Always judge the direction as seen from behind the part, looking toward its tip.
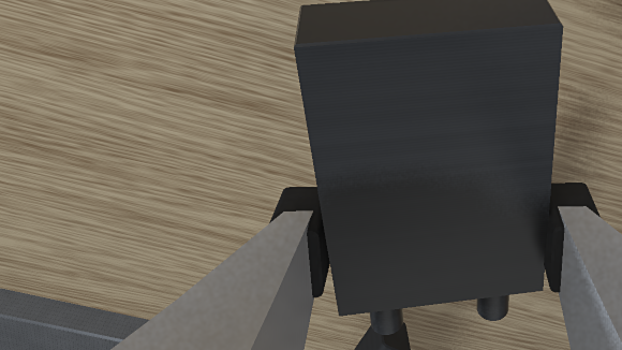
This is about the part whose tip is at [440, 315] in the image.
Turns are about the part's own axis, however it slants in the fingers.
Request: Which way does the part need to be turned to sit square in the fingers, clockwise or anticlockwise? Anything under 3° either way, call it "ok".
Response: Clockwise
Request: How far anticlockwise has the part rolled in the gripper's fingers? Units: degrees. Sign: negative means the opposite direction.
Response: 6
